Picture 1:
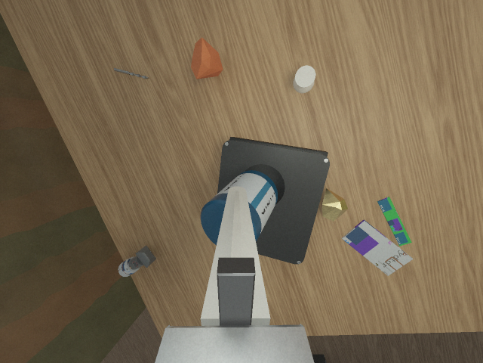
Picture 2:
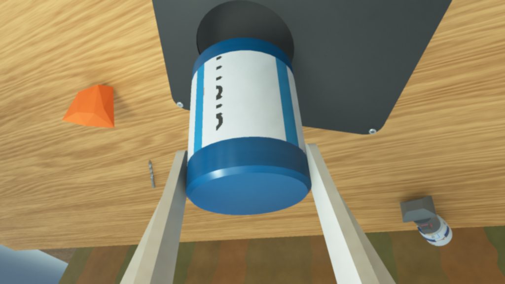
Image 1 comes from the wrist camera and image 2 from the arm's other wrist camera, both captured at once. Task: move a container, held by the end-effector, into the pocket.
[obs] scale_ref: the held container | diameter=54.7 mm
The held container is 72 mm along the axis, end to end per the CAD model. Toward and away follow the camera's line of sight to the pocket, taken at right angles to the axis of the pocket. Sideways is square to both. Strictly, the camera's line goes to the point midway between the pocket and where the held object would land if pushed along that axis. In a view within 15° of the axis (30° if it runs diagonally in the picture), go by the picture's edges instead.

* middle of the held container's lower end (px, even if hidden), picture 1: (255, 191)
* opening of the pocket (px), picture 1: (261, 186)
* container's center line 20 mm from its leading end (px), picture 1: (248, 199)
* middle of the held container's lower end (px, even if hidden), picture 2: (242, 74)
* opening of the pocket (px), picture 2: (244, 49)
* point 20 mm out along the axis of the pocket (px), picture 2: (238, 70)
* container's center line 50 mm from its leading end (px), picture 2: (247, 153)
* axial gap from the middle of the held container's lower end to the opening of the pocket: 17.4 mm
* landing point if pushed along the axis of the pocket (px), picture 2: (247, 56)
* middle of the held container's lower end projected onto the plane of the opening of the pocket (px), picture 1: (257, 187)
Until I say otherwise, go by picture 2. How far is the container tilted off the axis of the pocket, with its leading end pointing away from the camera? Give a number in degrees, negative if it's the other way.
-7
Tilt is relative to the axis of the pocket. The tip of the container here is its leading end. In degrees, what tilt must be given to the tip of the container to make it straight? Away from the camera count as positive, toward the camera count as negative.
+7°
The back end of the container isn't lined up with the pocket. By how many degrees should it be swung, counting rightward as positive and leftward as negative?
-14°
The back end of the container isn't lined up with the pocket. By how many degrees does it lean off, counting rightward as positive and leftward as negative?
+14°
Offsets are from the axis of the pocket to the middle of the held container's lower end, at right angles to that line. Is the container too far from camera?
Yes
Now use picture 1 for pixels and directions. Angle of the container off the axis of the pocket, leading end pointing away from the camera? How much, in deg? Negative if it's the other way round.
-14
